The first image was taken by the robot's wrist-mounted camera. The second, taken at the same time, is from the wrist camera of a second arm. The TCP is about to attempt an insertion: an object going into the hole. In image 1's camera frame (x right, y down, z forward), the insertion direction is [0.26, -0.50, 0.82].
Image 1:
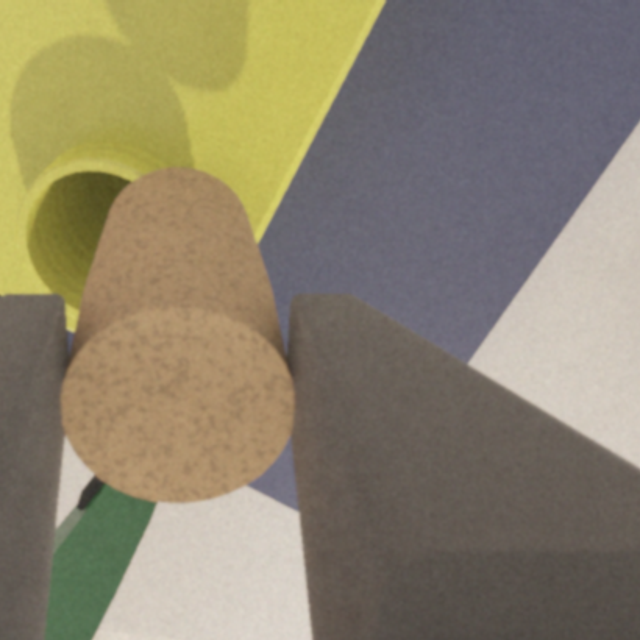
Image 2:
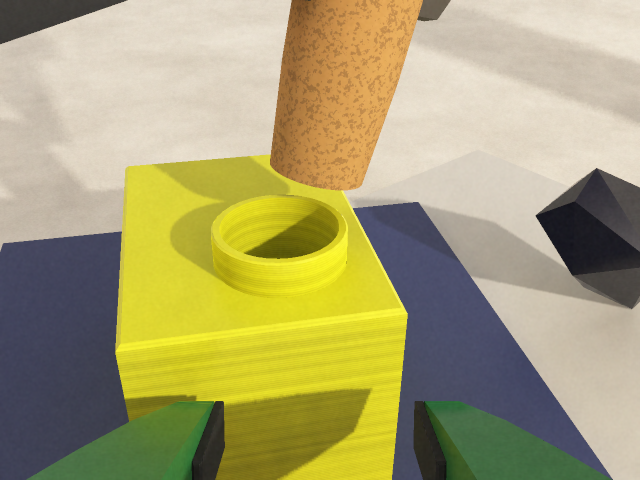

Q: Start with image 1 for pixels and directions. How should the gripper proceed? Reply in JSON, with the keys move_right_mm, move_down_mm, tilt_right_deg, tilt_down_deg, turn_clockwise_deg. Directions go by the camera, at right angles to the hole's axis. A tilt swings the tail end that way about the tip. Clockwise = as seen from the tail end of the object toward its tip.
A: {"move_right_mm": -13.5, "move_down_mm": 6.2, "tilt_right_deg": -15, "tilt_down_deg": 0, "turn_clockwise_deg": 0}
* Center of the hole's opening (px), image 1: [101, 247]
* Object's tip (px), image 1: [177, 235]
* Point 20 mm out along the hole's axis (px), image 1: [55, 307]
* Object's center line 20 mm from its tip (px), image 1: [177, 302]
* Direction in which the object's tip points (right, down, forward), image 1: [0.00, -0.53, 0.85]
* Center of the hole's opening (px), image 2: [279, 225]
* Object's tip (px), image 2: [316, 171]
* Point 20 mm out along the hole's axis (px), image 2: [276, 134]
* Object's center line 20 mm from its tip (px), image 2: [337, 80]
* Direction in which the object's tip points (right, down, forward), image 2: [-0.22, 0.89, 0.40]
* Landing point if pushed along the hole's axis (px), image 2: [316, 196]
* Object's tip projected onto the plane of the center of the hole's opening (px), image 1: [188, 218]

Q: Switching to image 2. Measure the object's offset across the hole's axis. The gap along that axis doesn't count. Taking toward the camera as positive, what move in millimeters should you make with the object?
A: 13 mm

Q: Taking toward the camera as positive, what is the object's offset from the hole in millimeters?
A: -13 mm
